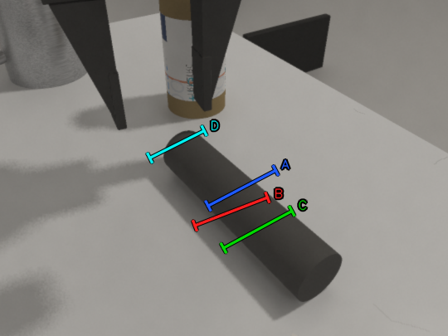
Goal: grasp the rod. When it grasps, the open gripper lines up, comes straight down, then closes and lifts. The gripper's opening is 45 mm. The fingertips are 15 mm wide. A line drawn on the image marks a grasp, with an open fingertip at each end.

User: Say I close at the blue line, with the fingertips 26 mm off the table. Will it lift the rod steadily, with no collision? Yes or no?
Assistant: No
